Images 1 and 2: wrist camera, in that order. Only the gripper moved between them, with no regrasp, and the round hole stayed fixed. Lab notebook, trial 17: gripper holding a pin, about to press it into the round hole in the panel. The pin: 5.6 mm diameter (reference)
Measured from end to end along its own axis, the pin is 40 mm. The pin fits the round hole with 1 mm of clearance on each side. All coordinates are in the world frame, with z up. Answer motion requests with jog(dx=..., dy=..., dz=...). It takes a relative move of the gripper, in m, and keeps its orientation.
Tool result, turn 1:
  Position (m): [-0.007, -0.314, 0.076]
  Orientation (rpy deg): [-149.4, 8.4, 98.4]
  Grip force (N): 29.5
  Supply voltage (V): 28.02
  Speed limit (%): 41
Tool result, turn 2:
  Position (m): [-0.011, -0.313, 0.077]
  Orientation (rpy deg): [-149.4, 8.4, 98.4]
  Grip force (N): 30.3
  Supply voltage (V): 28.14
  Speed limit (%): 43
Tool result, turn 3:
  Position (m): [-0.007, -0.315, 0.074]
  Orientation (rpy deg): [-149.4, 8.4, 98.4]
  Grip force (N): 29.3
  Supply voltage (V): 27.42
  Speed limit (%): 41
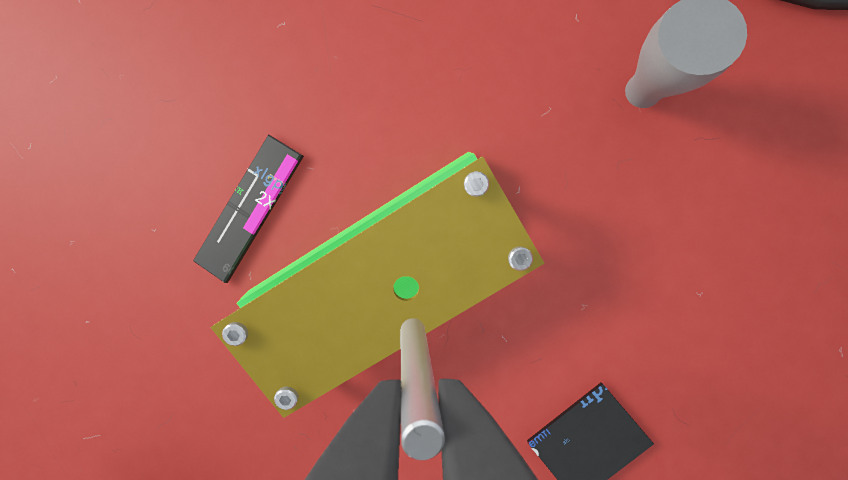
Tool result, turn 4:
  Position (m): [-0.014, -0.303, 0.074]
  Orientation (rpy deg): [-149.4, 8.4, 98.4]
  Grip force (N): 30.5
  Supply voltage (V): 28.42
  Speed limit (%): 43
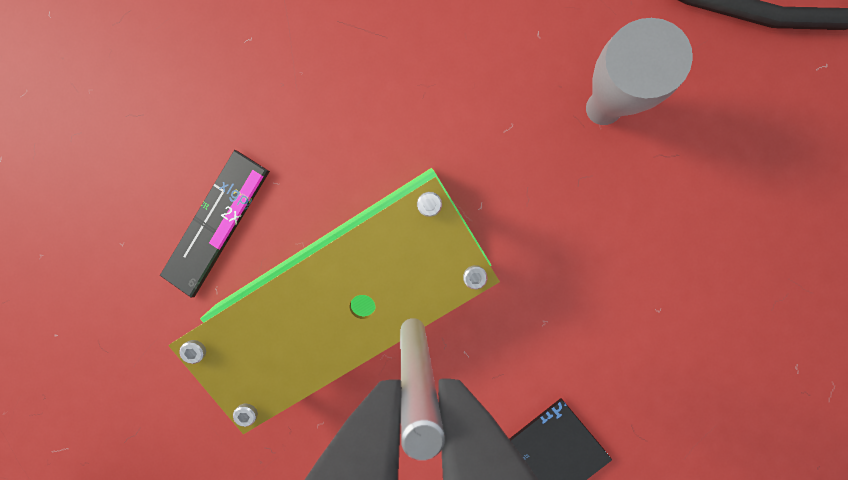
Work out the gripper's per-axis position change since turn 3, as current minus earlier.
[-0.007, 0.012, 0.000]
